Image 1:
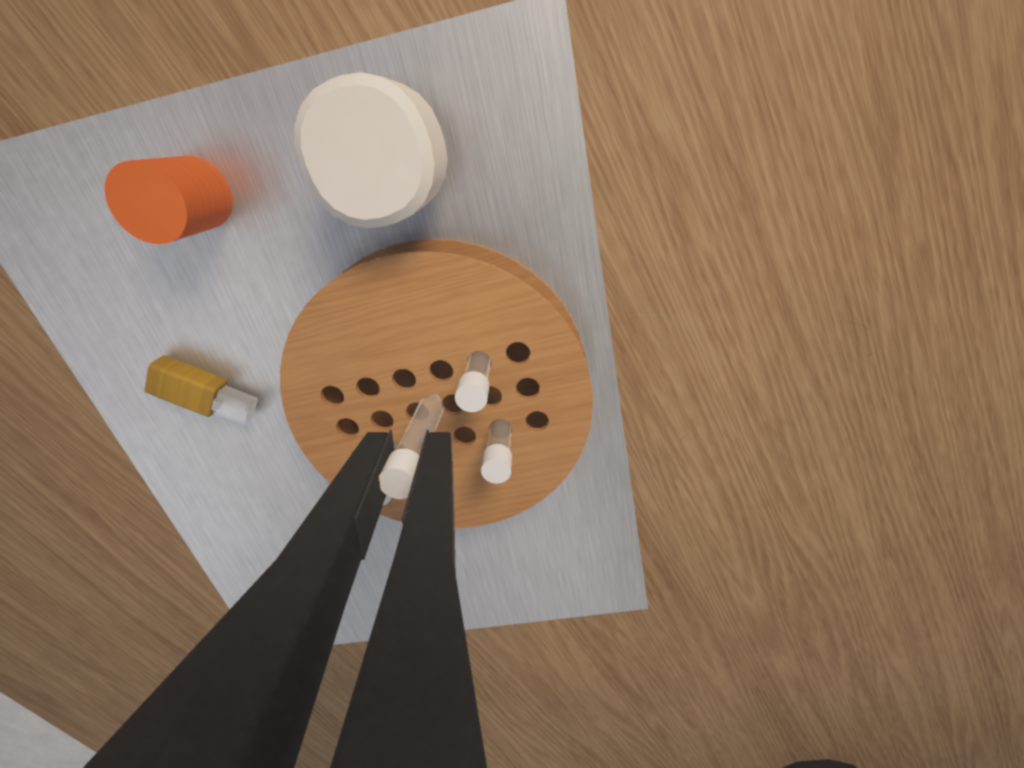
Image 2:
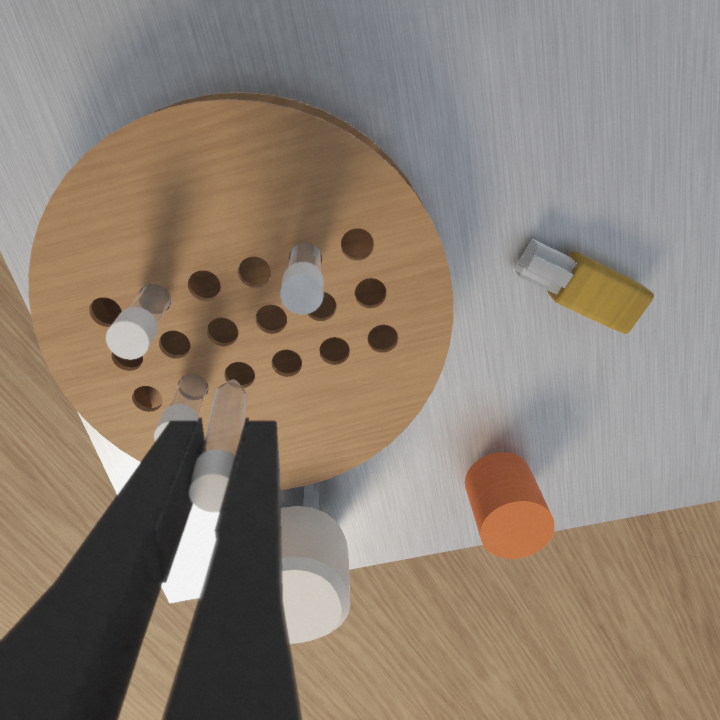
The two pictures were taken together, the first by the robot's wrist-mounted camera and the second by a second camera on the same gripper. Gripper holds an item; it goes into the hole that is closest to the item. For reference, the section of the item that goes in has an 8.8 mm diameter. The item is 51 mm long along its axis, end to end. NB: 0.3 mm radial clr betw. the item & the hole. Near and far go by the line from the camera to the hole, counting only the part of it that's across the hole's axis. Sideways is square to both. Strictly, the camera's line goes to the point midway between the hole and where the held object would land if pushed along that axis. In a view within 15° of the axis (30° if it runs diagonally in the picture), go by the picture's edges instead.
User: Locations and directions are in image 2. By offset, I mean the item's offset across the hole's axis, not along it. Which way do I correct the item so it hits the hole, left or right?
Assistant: right
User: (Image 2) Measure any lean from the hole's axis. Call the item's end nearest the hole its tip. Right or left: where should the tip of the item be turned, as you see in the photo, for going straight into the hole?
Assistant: right
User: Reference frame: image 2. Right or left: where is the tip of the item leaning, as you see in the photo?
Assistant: left
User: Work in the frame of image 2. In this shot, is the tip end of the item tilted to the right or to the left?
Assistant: It's tilted to the left.
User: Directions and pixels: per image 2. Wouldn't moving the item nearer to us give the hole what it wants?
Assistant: No
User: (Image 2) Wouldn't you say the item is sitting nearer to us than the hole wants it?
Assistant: Yes
